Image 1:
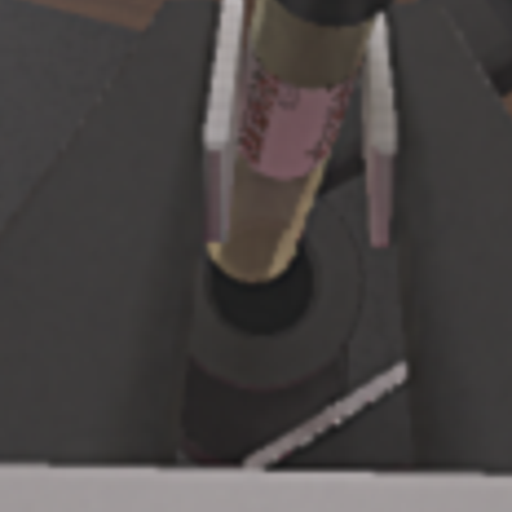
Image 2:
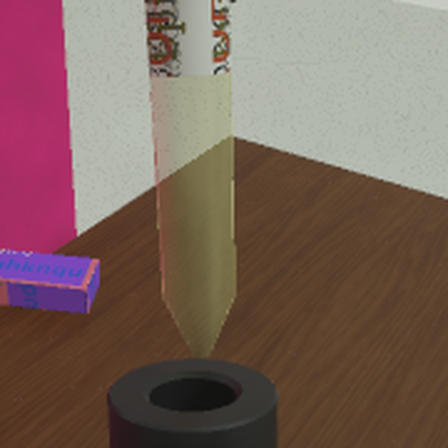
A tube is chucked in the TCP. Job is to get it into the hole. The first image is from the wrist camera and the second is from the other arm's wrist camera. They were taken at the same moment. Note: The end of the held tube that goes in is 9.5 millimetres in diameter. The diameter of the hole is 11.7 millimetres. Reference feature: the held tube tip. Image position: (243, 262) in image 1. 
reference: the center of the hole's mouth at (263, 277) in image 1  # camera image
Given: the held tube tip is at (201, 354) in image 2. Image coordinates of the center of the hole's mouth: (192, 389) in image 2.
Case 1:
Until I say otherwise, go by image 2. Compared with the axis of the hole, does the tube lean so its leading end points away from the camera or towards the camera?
Away

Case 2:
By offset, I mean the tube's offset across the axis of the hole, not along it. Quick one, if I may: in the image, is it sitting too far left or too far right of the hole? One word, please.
right

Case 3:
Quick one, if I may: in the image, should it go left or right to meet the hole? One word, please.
left

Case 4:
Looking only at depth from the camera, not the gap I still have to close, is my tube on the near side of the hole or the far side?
It's on the far side.

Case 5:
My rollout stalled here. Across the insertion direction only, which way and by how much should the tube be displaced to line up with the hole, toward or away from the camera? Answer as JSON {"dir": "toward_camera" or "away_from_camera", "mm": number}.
{"dir": "toward_camera", "mm": 2.0}

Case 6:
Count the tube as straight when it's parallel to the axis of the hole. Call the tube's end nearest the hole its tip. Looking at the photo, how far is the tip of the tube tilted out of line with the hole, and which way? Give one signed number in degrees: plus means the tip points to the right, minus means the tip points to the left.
2°
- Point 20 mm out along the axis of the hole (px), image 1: (272, 211)
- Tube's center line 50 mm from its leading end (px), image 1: (302, 56)
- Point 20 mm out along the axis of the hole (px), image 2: (190, 244)
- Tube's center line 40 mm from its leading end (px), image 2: (189, 37)
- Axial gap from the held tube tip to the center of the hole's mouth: 4.3 mm
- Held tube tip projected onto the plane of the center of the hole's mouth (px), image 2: (201, 383)
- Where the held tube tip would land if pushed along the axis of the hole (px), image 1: (242, 275)

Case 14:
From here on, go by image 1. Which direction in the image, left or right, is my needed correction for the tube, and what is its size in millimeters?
Right, 2.3 mm
